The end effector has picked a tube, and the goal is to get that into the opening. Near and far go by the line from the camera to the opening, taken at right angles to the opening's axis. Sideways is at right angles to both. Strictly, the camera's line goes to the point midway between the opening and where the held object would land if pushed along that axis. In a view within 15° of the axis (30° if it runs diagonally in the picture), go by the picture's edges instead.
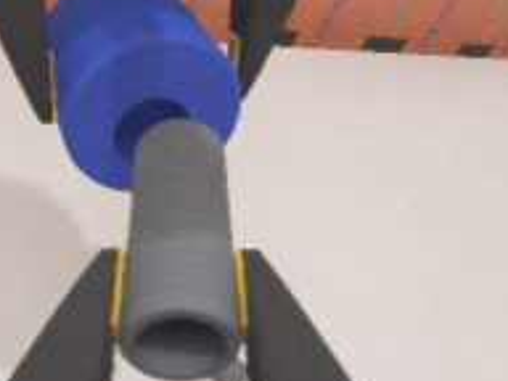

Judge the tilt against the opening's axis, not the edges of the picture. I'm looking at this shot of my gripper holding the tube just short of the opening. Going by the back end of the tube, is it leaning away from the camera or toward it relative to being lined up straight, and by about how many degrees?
Toward the camera, 7°
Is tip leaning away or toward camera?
away
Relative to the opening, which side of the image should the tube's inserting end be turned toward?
Left
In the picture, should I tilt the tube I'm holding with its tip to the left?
Yes
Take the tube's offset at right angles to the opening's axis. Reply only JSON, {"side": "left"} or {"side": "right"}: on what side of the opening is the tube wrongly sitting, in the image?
{"side": "right"}
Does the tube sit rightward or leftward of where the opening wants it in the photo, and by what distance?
Rightward, 3.7 mm
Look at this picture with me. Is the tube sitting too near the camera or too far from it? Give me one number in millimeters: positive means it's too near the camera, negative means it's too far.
+7.8 mm
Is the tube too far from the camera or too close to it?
Too close to the camera, by 7.8 mm.
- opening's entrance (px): (153, 134)
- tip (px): (180, 157)
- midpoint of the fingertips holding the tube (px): (180, 256)
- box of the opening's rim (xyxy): [113, 98, 192, 167]
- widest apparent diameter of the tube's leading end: 90 px
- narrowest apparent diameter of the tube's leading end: 72 px
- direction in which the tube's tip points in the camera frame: [0.00, -0.65, 0.76]
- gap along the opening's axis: 24.9 mm
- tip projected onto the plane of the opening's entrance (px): (154, 110)
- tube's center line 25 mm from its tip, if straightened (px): (212, 214)
